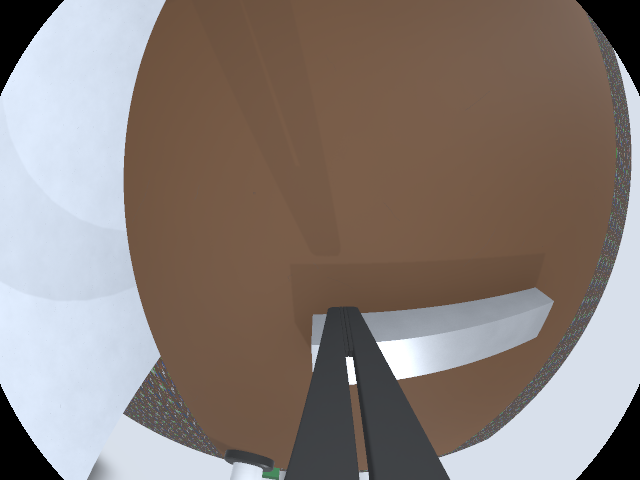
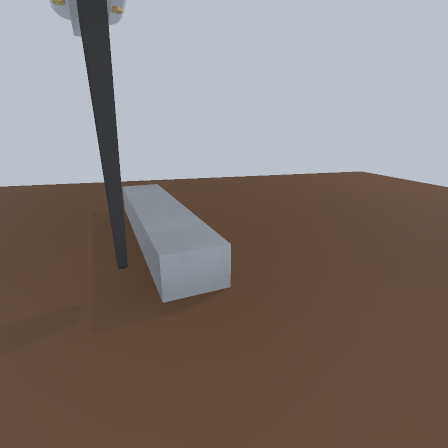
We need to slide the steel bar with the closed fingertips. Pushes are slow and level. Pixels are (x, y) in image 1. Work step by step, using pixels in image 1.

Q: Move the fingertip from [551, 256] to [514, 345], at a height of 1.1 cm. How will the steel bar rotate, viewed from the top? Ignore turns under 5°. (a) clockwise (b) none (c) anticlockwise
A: Center of mass: [458, 335]
Looking along the push, its line passes 8.9 cm left of the center of mass.
Pushing on the left turns it clockwise.
Answer: a
